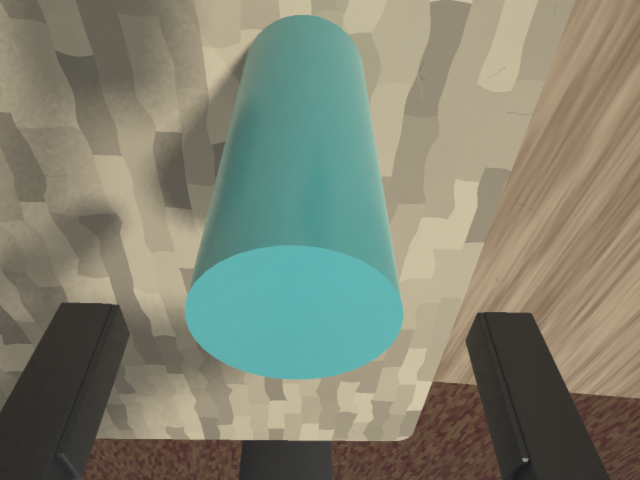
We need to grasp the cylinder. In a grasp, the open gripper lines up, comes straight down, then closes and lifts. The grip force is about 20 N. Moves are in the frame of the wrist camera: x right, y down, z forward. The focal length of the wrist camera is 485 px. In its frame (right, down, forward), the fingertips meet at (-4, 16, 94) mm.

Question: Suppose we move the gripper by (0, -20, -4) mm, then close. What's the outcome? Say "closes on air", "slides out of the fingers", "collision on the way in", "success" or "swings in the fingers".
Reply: success

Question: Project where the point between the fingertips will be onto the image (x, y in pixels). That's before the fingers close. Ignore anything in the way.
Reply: (302, 216)

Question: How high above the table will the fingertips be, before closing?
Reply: 59 mm

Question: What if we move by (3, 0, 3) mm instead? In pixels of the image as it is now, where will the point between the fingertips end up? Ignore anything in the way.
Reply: (315, 320)

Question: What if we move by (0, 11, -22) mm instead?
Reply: (294, 422)
